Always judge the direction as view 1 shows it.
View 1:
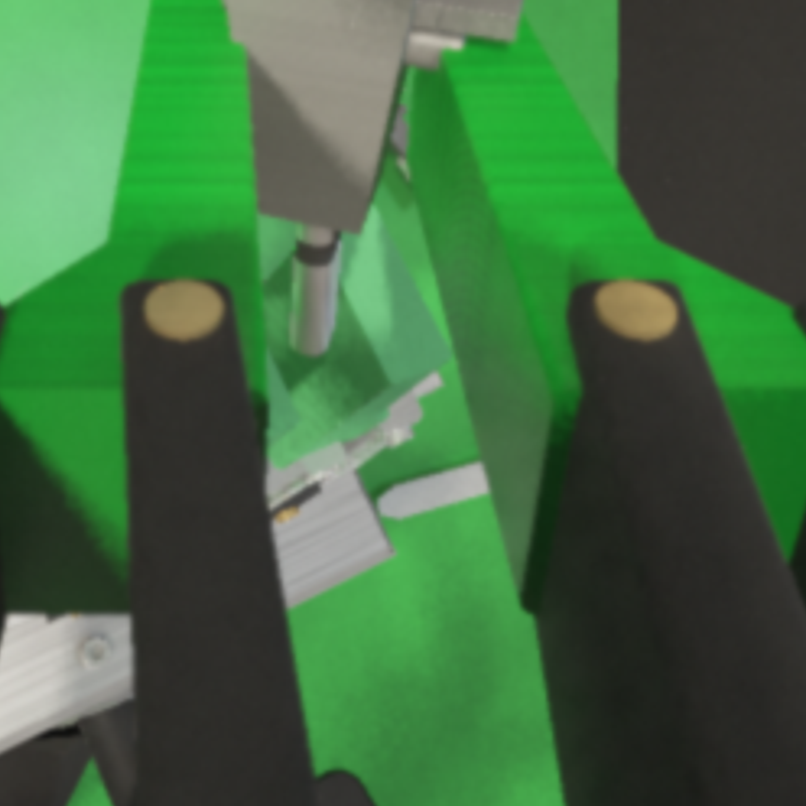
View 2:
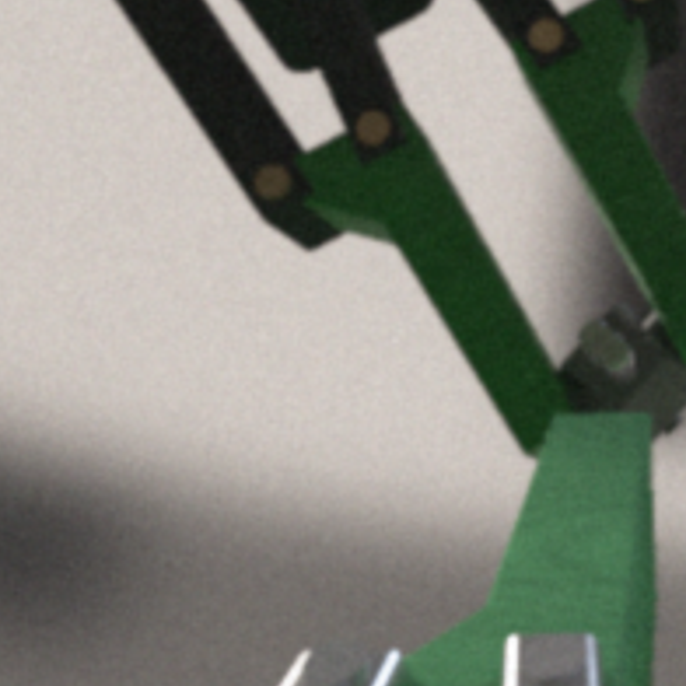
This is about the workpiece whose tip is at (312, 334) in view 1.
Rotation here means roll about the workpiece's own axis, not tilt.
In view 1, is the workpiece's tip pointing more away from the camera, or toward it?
away

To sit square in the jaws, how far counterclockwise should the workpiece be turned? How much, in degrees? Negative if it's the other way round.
18

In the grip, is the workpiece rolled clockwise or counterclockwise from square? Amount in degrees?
clockwise, 18 degrees
